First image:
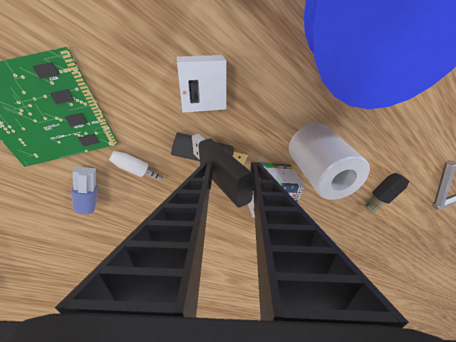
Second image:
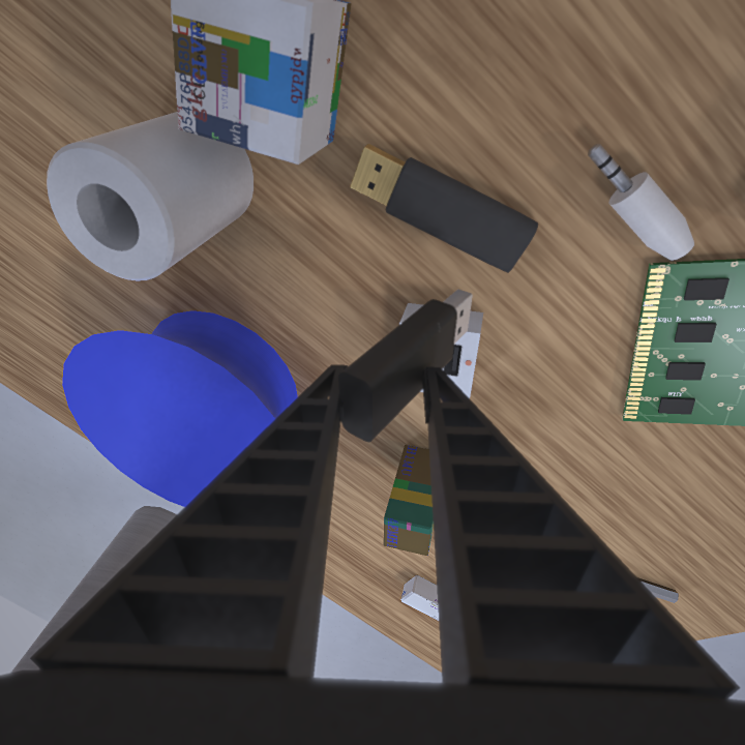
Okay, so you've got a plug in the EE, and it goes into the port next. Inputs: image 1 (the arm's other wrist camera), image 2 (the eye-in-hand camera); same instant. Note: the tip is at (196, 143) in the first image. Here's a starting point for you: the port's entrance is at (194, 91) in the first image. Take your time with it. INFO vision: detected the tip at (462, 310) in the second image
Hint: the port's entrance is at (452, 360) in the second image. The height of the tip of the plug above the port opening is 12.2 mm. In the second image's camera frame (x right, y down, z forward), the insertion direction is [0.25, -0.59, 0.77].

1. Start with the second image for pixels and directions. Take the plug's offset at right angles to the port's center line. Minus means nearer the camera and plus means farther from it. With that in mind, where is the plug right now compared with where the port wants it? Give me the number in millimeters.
-25.8 mm
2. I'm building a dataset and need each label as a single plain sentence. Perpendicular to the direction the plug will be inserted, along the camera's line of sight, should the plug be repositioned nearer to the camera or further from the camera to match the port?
It should be repositioned further from the camera.
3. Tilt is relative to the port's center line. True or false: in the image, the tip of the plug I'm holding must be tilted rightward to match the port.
False
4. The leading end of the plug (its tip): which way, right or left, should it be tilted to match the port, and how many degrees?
Left, 21°
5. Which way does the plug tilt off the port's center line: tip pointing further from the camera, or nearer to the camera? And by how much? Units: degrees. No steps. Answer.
3° nearer
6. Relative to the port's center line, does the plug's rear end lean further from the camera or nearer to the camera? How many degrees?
3° further
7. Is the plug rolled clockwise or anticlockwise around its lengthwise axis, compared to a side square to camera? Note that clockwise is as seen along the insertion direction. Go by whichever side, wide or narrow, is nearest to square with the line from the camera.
anticlockwise
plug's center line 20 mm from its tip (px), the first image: (213, 160)
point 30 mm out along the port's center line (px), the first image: (199, 114)
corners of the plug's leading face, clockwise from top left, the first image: (191, 135), (198, 133), (200, 151), (193, 153)
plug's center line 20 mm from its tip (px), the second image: (425, 345)
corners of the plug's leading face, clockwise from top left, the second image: (457, 288), (473, 293), (467, 331), (453, 326)
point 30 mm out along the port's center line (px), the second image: (438, 421)
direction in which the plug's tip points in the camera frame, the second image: [0.59, -0.51, 0.63]
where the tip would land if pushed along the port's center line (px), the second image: (467, 289)
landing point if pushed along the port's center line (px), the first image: (194, 133)
